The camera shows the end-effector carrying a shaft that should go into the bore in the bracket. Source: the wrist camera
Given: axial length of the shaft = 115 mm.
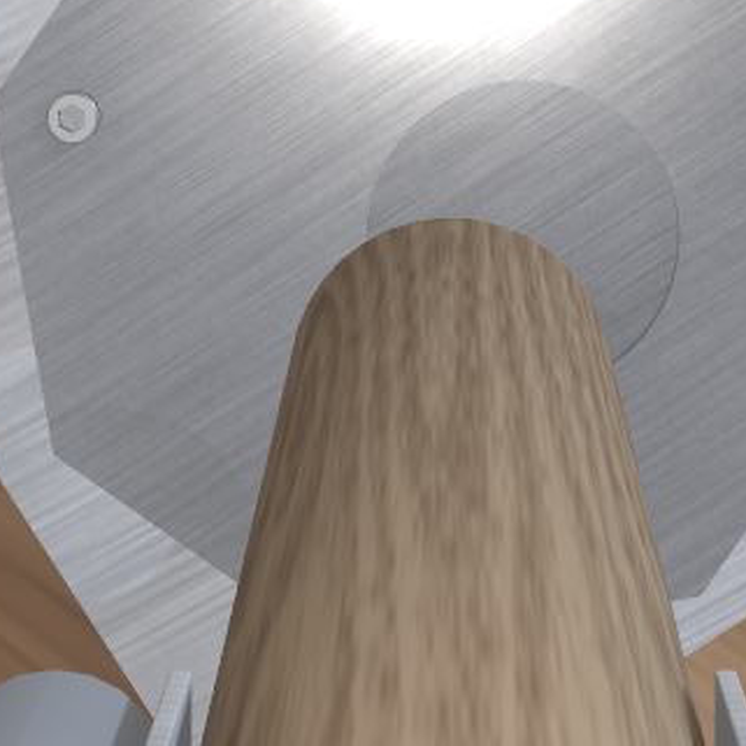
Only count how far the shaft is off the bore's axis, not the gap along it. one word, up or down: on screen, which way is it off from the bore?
down

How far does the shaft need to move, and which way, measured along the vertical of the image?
7.0 mm toward the top

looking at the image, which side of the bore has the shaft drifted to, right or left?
left

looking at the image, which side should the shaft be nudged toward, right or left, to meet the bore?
right

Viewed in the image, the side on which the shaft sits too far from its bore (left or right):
Left

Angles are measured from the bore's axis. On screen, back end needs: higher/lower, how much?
Higher, 4°

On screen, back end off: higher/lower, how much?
Lower, 4°
